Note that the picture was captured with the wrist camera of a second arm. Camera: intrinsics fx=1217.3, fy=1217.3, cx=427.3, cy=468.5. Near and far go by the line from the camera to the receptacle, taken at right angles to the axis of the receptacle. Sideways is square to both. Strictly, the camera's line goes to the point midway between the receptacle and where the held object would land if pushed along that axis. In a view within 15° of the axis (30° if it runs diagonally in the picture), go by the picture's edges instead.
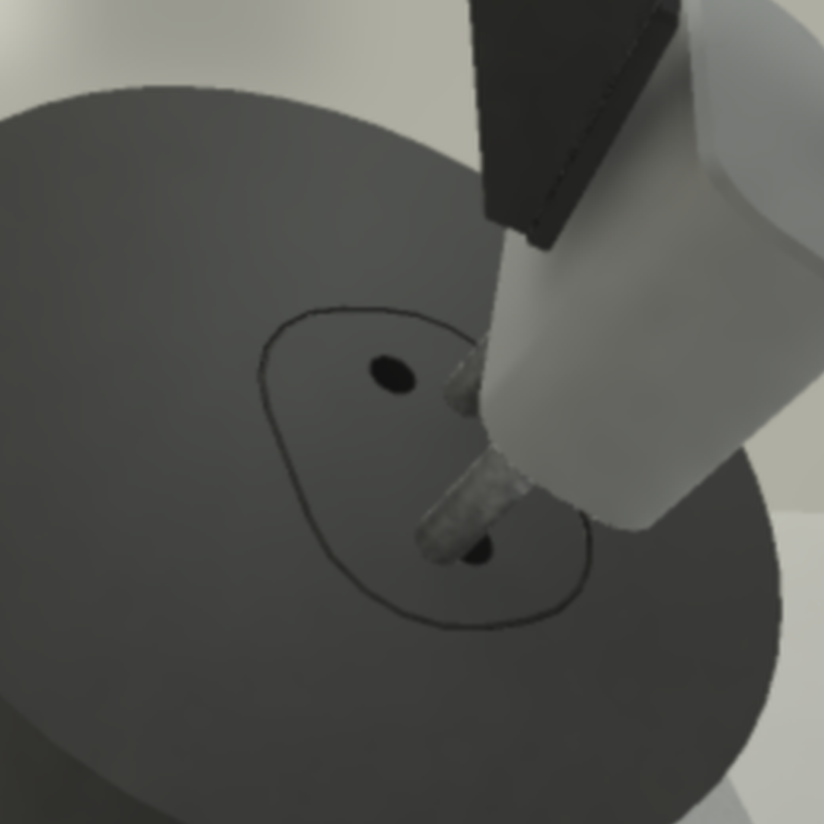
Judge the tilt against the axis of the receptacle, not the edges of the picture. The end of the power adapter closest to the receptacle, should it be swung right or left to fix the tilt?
It should be swung right.
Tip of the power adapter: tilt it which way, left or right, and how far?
6° to the right
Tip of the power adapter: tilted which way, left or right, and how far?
6° to the left
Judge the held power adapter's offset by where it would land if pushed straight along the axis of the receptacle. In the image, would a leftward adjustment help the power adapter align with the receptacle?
Yes
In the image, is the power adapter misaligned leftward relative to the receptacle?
No
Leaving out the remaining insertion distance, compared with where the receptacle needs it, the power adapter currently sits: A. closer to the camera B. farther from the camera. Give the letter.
A
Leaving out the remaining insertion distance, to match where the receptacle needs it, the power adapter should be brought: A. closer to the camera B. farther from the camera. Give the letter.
B
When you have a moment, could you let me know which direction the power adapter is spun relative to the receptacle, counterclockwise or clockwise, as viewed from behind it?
Clockwise
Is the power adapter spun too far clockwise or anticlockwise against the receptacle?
clockwise
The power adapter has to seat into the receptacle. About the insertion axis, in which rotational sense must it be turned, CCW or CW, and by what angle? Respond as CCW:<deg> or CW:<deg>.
CCW:34
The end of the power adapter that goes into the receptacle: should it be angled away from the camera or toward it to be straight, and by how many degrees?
Away from the camera, 6°
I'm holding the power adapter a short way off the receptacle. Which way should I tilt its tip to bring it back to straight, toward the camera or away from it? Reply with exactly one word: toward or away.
away
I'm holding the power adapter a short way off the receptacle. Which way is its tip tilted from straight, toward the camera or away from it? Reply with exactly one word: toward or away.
toward
